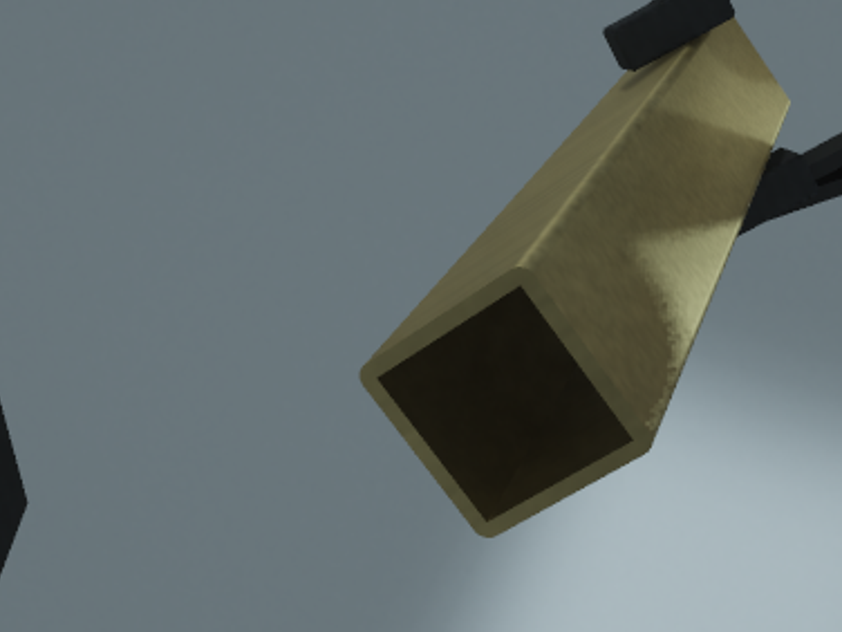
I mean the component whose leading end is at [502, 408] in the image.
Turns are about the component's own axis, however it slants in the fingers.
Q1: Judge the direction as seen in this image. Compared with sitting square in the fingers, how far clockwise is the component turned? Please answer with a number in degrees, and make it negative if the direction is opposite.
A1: -8
